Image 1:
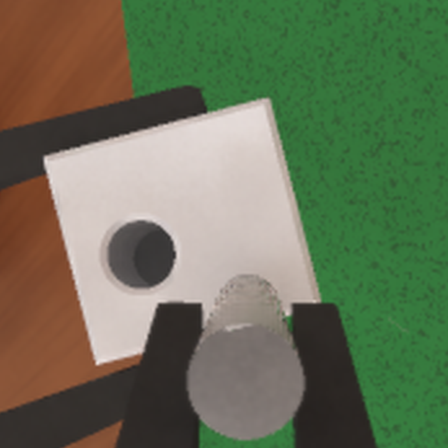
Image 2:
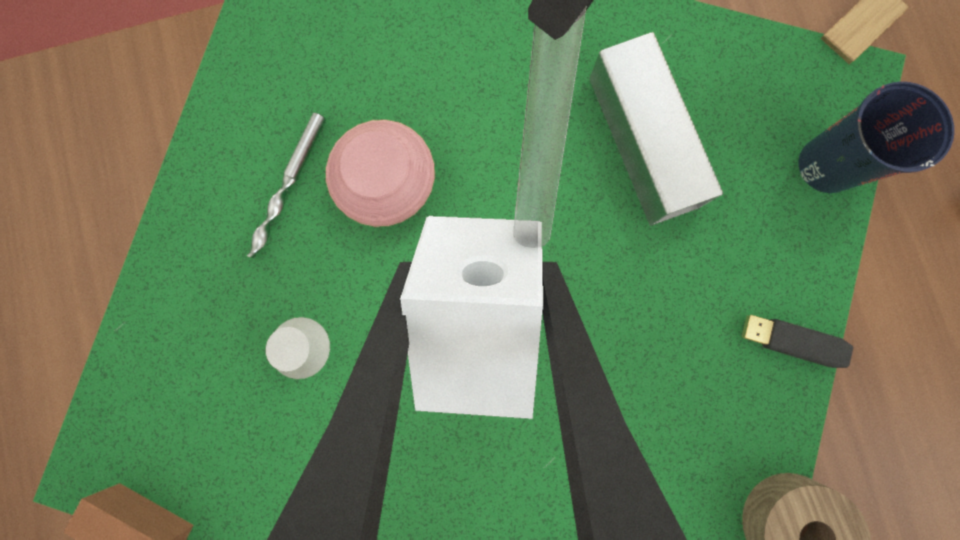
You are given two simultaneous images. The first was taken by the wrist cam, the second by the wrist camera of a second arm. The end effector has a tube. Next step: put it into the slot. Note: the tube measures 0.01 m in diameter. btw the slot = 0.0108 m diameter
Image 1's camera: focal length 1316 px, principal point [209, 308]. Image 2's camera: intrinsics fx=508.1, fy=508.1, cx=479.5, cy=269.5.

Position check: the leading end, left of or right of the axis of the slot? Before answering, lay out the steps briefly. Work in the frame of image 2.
Leading end at [531, 238], slot at [482, 270]
Gap along the axis ≈ 0.8 mm
Pushed straight in, it lands at [530, 240]
Its miss has a component of 47.1 px right
Scale that way ≈ 3.83 px/mm
Offset = 47.1 / 3.83 = 12.3 mm
Final answer: Right
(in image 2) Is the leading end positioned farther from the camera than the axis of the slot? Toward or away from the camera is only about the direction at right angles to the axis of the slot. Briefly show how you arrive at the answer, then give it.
Leading end at [531, 238], slot at [482, 270]
Gap along the axis ≈ 0.8 mm
Pushed straight in, it lands at [530, 240]
Its miss has a component of 31.1 px farther from the camera
Scale that way ≈ 2.25 px/mm
Offset = 31.1 / 2.25 = 13.8 mm
Final answer: Yes
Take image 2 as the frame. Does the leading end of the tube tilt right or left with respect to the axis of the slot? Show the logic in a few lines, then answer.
Leading end at [531, 238]
30 mm back along its center line: [544, 132]
If it were straight, that would be at [538, 132]
The difference has a component of 6.8 px right
At about 4.29 px/mm, that's 6.8 / 4.29 = 1.6 mm
Its tail end leans asin(1.6 / 30) = 3° that way, so its leading end points left
Final answer: Left
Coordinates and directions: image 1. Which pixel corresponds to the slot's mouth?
[140, 254]
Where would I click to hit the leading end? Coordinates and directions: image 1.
[248, 306]
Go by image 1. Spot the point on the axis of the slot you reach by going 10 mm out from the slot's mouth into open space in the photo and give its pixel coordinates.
[133, 253]
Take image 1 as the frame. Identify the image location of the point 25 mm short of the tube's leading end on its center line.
[247, 319]
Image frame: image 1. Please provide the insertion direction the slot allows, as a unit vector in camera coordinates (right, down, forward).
[0.05, -0.02, 1.00]
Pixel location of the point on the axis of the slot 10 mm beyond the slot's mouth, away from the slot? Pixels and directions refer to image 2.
[482, 237]
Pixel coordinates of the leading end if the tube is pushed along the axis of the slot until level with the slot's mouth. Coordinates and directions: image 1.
[248, 306]
